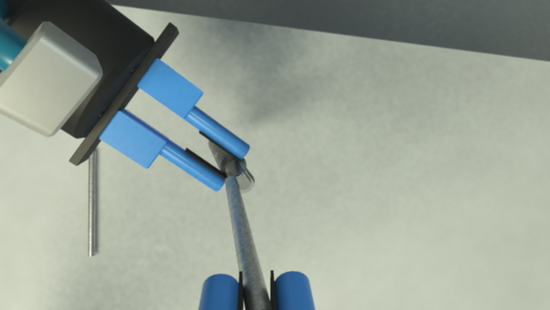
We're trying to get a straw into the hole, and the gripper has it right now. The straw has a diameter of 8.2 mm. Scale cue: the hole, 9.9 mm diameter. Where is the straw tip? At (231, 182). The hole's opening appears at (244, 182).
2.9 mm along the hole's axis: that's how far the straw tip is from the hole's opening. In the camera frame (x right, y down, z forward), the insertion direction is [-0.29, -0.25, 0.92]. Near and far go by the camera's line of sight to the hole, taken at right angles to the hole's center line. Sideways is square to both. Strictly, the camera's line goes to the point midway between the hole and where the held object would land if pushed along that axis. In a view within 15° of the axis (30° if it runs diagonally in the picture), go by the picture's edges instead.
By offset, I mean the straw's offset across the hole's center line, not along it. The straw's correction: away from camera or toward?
Away from the camera.
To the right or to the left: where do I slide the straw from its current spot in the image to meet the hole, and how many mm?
To the right, 6.9 mm
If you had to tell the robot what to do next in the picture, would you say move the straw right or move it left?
I'd say move it right.
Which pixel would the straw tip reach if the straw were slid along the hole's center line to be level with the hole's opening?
(230, 180)
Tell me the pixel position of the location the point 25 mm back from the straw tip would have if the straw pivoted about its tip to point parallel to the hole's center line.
(238, 196)
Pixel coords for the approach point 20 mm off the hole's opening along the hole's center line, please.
(250, 193)
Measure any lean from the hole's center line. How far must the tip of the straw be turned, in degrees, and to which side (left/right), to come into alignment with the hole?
5 degrees, left
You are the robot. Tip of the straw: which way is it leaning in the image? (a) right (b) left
a
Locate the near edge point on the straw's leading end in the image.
(228, 176)
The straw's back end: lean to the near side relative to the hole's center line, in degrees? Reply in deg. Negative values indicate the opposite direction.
+3
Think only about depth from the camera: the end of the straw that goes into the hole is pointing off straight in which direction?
Away from the camera
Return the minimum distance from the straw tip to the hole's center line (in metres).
0.0094
